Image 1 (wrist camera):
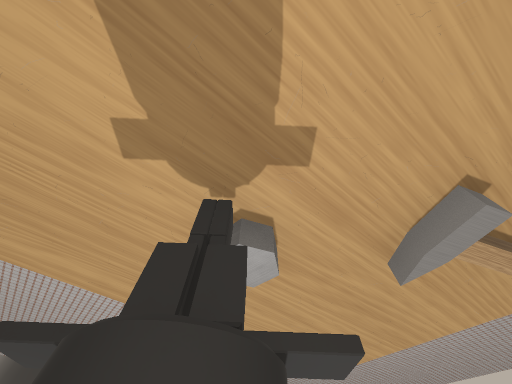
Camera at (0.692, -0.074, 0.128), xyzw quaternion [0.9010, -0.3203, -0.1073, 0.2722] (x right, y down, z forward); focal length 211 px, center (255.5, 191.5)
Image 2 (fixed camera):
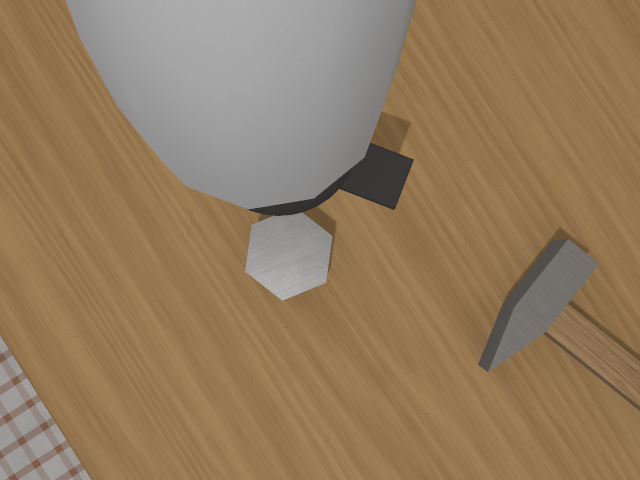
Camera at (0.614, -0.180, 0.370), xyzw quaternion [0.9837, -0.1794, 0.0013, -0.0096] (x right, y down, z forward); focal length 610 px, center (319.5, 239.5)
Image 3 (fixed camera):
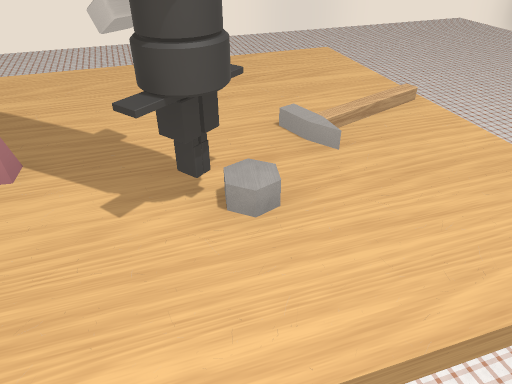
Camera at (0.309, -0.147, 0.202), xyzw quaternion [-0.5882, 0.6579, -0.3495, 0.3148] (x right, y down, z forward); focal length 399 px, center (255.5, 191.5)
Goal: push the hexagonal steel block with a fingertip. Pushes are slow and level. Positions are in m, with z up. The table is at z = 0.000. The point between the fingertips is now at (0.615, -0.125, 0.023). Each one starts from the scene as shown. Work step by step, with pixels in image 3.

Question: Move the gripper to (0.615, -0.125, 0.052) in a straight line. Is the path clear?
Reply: Path of the gripper's tip: (194, 170) to (190, 140)
Height above the table: 0.023 m to 0.052 m
Nothing is in the way.
Answer: Yes.

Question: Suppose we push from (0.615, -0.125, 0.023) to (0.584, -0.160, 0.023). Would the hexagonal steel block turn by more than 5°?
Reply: Center of mass: (251, 186)
Path: (194, 170) to (235, 186)
Looking along the push, its line passes 0.019 m right of the center of mass.
Pushing on the right turns it counterclockwise.
Answer: Yes.

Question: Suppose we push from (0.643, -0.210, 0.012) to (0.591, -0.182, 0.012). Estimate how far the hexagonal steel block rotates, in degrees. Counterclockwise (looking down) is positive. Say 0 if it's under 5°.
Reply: Center of mass: (251, 186)
Path: (283, 159) to (261, 191)
Looking along the push, its line passes 0.010 m left of the center of mass.
Pushing on the left turns it clockwise.
Answer: -23
